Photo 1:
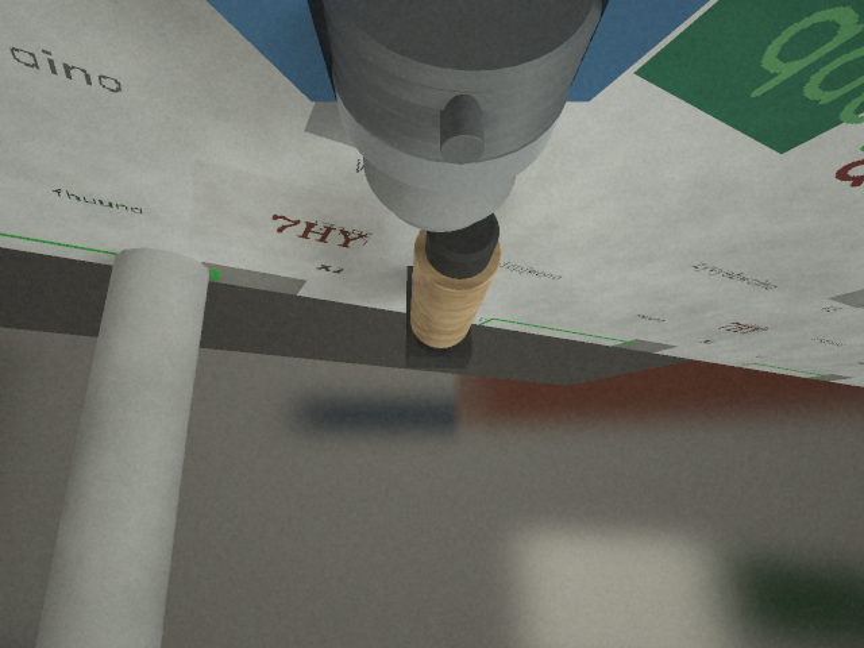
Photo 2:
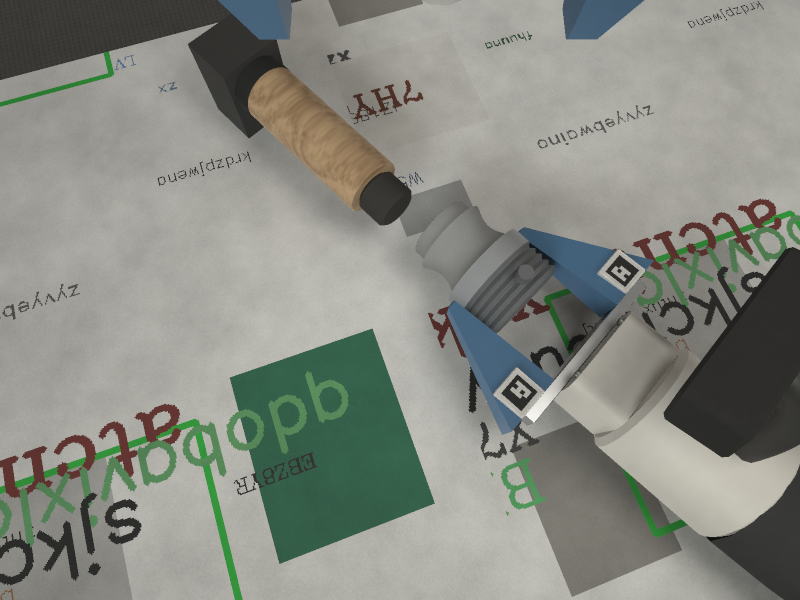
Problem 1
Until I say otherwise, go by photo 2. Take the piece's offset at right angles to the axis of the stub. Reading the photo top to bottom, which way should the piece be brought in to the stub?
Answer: Toward the bottom
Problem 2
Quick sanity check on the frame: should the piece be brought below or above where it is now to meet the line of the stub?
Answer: Below
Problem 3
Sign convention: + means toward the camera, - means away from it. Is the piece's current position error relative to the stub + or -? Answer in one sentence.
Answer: The error is -.
